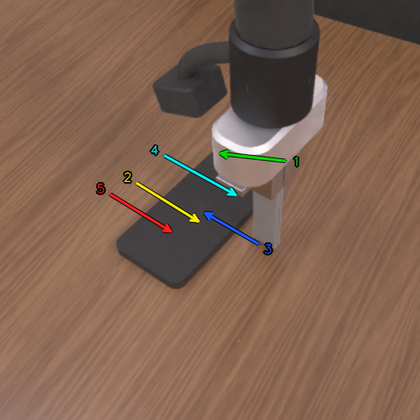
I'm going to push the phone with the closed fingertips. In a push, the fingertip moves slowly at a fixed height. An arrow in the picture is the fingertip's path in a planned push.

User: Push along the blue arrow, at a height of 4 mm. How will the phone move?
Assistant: It slides along with almost no turn.
